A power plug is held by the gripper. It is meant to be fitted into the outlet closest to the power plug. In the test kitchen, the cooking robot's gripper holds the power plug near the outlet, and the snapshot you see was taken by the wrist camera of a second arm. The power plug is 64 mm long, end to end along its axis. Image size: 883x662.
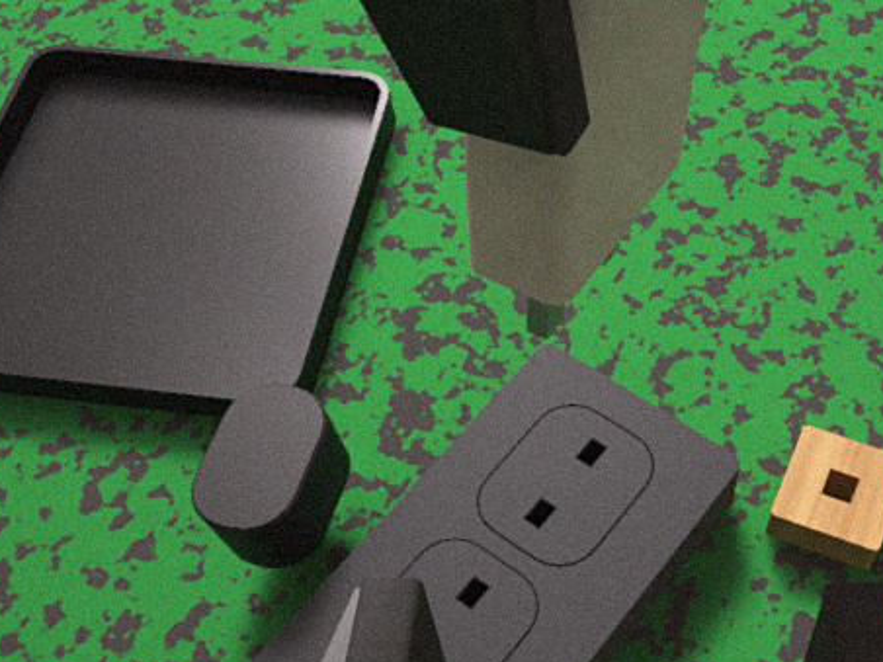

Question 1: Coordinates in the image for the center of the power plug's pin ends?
[574, 289]

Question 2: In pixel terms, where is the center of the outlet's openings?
[566, 482]

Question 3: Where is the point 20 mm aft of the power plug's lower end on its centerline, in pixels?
[582, 192]

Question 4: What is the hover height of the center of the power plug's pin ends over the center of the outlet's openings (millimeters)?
80.3 mm

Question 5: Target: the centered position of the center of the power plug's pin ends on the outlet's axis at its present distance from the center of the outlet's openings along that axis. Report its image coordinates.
[536, 267]

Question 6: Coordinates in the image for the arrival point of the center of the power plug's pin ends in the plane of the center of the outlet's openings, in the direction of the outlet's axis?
[592, 499]

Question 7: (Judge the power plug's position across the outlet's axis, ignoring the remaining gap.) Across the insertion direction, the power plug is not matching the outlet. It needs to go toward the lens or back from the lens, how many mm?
Back from the lens, 5.8 mm.

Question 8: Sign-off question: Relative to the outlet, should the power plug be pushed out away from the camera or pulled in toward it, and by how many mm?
Out away from the camera, 5.8 mm

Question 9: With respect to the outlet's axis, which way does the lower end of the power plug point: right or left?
left

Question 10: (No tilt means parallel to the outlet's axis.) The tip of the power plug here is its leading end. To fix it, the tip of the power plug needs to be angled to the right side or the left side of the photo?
It needs to be angled to the right side.

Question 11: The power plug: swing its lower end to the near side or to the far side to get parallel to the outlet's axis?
far side

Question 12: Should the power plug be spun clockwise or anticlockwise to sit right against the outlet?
clockwise

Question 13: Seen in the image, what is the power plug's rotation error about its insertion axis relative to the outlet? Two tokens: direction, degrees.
anticlockwise 9.7

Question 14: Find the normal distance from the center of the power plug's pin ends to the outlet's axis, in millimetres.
8.6 mm
